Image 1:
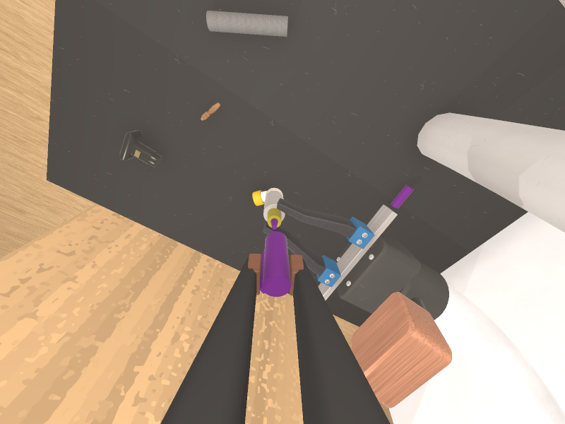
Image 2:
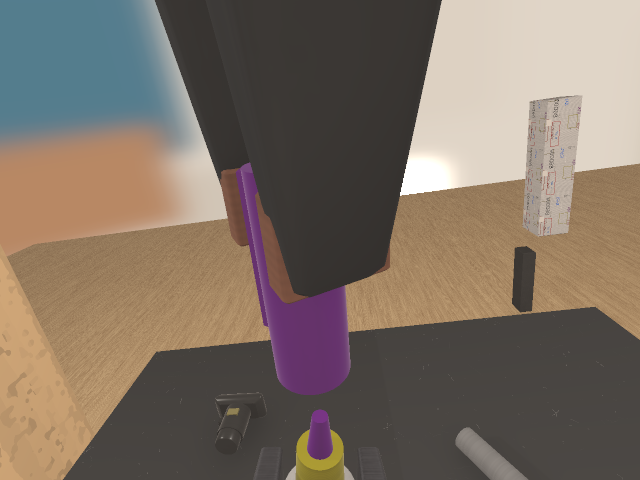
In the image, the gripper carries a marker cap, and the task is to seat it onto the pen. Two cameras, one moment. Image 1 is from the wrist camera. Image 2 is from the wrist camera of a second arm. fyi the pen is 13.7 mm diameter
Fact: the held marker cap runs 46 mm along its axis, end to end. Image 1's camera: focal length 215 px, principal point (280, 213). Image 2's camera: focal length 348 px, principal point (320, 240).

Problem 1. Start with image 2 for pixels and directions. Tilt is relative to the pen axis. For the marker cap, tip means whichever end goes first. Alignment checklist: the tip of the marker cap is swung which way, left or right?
right
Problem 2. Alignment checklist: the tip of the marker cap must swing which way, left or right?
left
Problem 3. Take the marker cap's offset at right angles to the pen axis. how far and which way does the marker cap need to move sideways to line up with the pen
1 mm right
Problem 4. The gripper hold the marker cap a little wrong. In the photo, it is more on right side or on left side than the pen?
Left side
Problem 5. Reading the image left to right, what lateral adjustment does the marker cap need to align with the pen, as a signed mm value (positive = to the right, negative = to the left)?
+1 mm
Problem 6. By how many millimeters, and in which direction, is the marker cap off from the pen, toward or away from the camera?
2 mm toward the camera
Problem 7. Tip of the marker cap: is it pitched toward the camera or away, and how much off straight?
Away, 2°
